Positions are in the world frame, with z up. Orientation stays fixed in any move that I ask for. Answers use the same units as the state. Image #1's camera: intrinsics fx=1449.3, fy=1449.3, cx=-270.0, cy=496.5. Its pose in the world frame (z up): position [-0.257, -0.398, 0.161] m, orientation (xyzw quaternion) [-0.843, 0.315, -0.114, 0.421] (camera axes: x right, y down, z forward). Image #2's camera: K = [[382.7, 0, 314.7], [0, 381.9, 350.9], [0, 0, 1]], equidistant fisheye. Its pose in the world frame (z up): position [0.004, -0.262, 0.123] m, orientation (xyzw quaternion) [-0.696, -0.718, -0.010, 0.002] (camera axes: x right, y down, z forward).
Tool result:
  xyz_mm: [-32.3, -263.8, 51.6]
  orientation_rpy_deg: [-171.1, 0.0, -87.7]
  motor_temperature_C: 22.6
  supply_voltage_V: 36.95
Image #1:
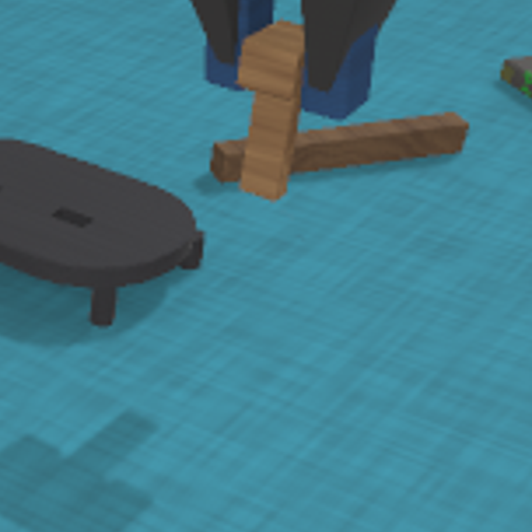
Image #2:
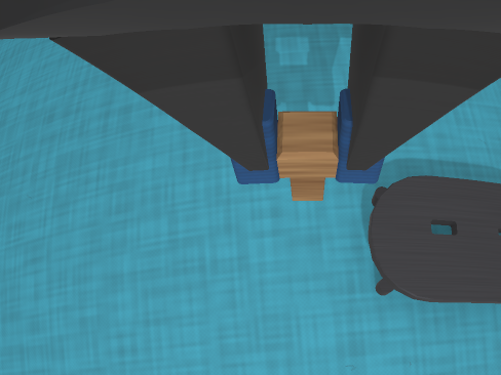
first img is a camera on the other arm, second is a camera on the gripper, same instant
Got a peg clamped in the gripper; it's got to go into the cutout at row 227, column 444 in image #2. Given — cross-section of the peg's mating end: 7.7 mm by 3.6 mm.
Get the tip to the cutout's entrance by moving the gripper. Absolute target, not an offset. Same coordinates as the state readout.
[-33.1, -221.3, 31.6]
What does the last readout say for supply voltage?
36.95 V
